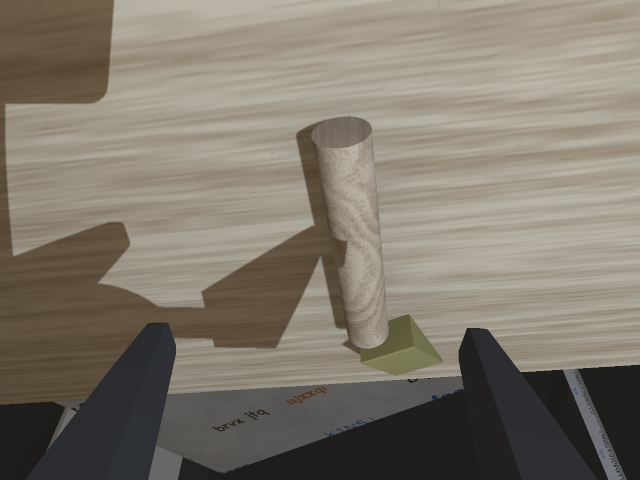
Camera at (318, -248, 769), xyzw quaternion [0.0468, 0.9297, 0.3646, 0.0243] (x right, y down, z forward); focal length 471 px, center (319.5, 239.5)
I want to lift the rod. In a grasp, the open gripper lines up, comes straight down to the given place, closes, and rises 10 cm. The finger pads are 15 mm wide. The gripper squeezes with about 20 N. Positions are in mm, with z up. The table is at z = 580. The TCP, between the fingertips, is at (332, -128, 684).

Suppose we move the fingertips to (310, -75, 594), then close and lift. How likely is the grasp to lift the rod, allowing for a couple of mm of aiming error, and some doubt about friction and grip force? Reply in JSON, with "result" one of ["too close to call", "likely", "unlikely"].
{"result": "likely"}
